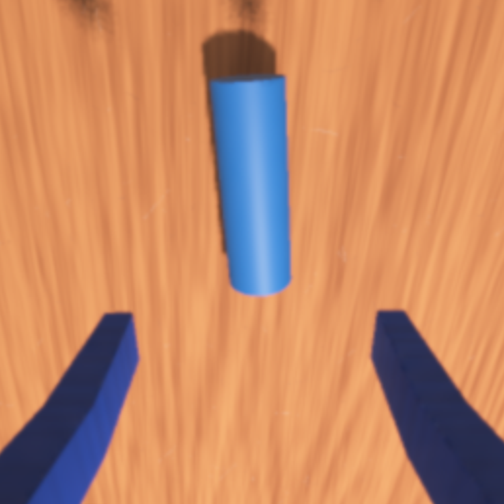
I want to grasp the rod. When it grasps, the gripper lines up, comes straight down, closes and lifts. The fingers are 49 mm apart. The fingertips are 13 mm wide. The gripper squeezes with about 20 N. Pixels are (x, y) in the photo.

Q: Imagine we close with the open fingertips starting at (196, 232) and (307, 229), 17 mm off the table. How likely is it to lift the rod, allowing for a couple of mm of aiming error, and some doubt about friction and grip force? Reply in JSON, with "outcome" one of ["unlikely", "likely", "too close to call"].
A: {"outcome": "too close to call"}
